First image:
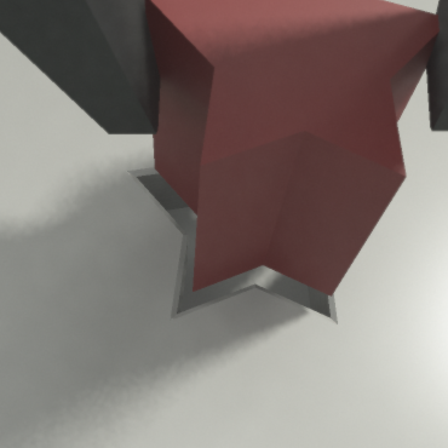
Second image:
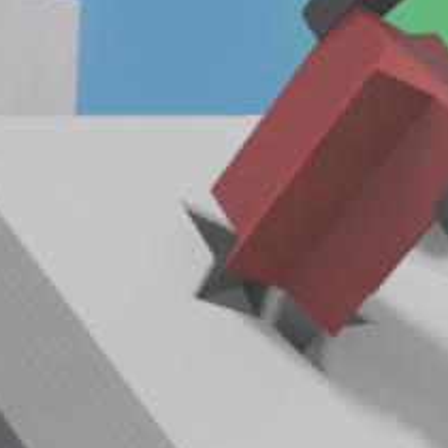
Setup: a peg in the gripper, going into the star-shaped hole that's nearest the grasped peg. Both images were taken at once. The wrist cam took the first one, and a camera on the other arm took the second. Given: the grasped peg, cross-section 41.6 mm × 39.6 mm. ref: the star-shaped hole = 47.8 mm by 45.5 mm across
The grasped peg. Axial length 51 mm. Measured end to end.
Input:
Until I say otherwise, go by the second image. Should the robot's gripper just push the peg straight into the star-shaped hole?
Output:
Yes. It's lined up and straight, so guide it straight in.
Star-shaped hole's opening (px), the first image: (255, 216)
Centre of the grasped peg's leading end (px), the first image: (263, 206)
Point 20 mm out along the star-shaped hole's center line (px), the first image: (266, 171)
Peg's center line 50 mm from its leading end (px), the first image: (302, 53)
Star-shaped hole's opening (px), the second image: (275, 281)
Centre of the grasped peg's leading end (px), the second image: (289, 259)
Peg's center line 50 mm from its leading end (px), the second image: (433, 75)
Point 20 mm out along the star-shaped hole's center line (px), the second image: (329, 212)
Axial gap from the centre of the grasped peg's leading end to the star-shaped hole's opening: 6 mm
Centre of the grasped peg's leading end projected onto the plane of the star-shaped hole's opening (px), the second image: (274, 278)
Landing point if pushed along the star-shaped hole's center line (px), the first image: (260, 217)

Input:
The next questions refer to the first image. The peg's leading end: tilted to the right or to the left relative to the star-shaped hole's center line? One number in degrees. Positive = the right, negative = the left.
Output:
0
